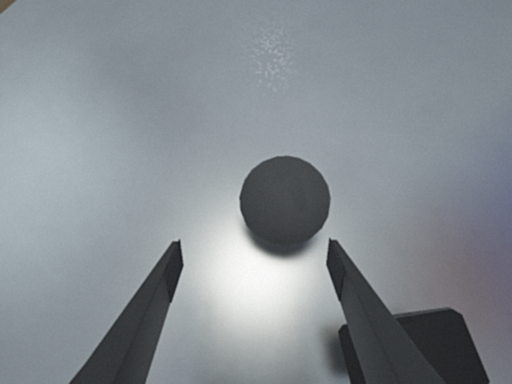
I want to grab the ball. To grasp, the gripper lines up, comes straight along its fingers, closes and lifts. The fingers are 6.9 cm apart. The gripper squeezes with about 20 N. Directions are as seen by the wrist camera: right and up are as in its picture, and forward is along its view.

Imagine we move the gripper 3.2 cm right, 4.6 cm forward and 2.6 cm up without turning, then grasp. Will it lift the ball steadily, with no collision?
No.

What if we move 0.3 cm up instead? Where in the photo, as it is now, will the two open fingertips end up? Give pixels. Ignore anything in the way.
(182, 245) and (327, 244)

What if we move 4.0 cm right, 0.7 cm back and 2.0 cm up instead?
(265, 211) and (418, 210)
